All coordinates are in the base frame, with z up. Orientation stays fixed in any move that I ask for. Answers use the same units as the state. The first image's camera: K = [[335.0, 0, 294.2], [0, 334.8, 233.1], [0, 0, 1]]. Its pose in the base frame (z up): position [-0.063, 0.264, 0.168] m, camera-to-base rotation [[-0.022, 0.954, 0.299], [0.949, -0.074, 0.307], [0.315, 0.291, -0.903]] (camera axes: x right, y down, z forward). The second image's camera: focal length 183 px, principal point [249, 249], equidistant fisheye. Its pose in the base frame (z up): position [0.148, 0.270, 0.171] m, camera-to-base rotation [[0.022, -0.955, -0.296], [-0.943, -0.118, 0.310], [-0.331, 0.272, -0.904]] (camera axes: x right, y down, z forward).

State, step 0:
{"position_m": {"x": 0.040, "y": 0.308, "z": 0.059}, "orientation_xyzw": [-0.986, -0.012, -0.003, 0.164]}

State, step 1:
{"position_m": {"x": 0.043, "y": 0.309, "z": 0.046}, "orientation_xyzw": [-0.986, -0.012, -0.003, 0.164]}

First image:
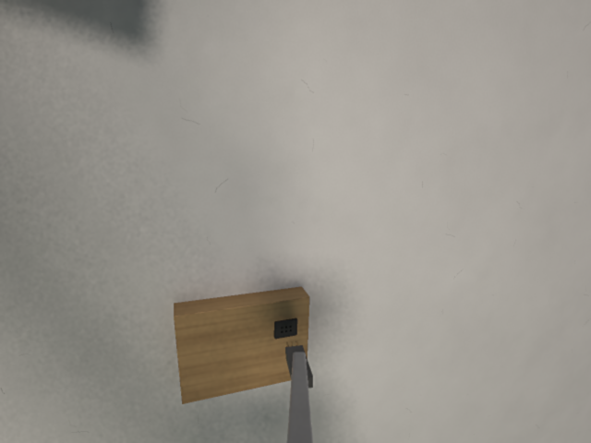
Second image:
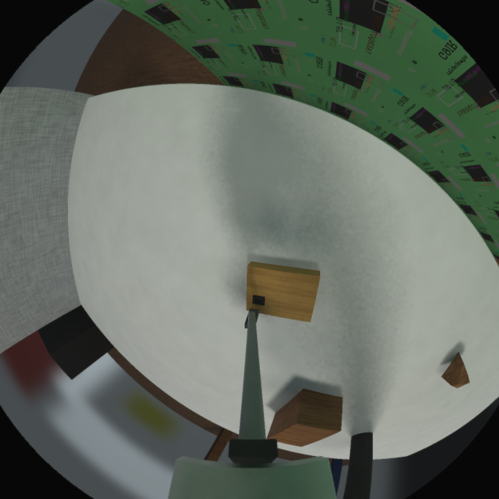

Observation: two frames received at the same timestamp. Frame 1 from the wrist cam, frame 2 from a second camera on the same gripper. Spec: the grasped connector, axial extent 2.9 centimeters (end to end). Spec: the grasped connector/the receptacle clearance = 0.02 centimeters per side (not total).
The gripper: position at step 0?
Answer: {"x": 0.040, "y": 0.308, "z": 0.059}
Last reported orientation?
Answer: [-0.986, -0.012, -0.003, 0.164]
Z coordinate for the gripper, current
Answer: 0.046
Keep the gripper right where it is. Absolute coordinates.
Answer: {"x": 0.043, "y": 0.309, "z": 0.046}
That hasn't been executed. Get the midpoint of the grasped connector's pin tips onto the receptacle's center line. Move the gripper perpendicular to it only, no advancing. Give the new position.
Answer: {"x": 0.043, "y": 0.310, "z": 0.046}
